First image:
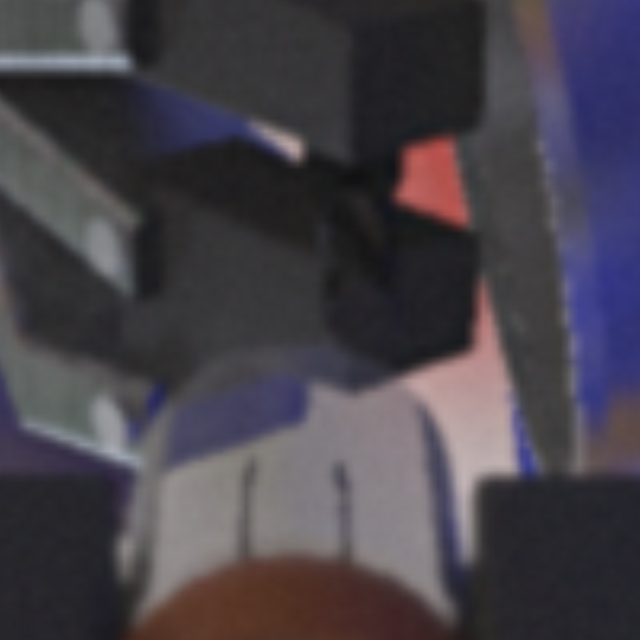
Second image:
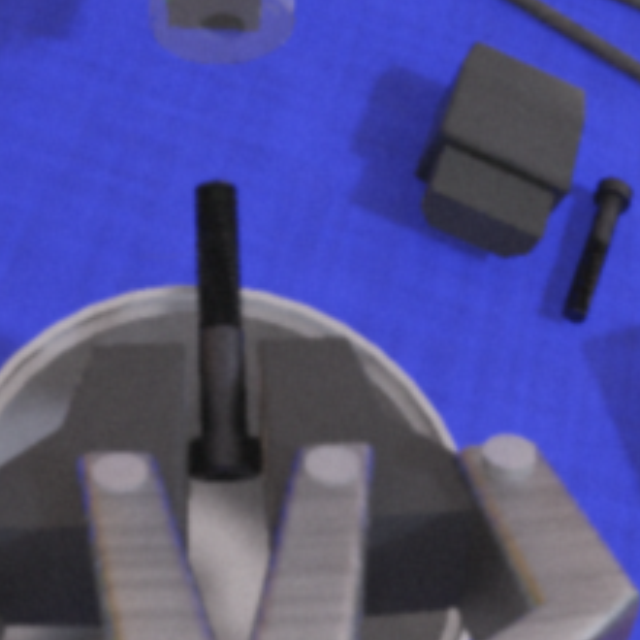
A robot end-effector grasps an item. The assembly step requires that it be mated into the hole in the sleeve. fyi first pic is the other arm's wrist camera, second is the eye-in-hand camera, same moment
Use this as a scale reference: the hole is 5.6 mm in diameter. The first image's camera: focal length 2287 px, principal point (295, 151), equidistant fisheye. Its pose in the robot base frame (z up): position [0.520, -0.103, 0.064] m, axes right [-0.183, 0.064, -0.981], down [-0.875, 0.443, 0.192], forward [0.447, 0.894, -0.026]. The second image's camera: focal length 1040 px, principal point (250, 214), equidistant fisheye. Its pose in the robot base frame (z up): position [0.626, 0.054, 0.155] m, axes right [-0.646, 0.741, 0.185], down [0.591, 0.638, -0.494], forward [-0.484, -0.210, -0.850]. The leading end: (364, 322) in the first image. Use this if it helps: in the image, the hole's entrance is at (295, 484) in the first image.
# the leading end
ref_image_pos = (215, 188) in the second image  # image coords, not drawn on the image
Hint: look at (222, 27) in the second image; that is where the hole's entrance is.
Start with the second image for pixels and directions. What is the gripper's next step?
Shift the item 1.4 mm right and 4.1 mm towards the camera. Then push it straight in.
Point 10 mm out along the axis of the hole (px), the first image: (295, 404)
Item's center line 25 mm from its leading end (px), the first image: (354, 181)
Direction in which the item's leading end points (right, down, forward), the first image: [0.00, 0.33, -0.94]
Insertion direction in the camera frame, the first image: [0.00, 0.33, -0.94]
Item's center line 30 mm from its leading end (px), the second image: (225, 459)
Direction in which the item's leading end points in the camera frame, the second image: [-0.04, -0.91, 0.41]
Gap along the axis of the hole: 18.6 mm
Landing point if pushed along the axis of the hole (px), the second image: (211, 47)
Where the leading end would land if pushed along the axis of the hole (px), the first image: (373, 462)
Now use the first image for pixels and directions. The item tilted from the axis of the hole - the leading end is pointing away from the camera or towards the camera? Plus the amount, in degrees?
0°
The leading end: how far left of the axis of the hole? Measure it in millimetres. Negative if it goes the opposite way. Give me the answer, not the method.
-4.2
